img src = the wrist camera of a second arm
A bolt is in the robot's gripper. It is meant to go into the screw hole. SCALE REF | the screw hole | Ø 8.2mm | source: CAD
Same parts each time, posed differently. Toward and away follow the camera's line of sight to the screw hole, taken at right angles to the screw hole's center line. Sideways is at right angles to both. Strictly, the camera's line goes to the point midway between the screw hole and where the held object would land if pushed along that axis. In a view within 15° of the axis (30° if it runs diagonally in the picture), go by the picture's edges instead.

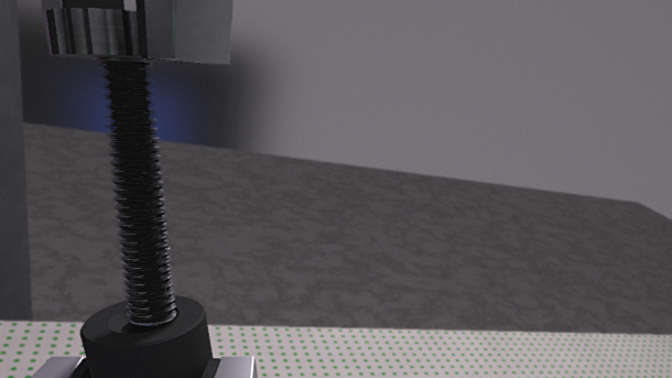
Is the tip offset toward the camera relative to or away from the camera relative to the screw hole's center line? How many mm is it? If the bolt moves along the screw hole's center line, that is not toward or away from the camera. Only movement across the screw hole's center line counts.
Toward, 2.6 mm
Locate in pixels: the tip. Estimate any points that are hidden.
(152, 319)
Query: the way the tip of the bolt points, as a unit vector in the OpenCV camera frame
[-0.03, 0.95, 0.32]

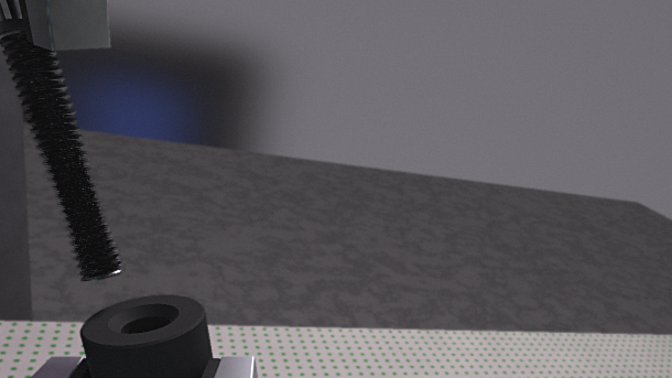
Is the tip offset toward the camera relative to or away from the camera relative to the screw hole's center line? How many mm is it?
Away, 10.2 mm
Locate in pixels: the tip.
(103, 276)
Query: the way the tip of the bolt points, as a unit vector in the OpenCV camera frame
[0.19, 0.95, 0.26]

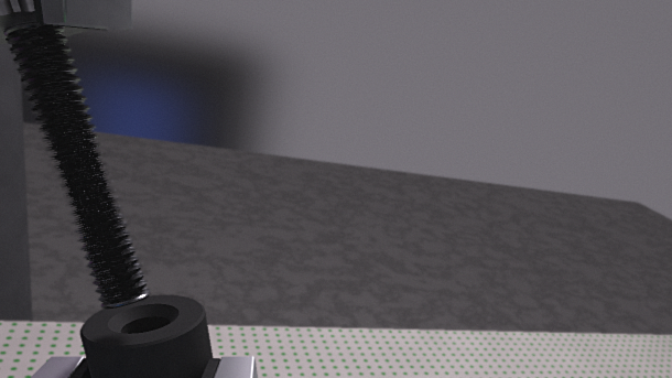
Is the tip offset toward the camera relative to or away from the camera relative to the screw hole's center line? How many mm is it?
Toward, 5.1 mm
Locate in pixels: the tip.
(126, 301)
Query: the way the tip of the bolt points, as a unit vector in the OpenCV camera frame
[0.20, 0.94, 0.28]
